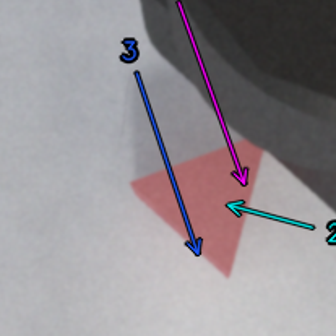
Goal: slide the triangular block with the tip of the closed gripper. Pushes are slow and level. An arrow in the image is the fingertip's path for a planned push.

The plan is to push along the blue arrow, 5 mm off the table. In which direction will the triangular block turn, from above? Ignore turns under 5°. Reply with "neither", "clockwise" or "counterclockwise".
counterclockwise
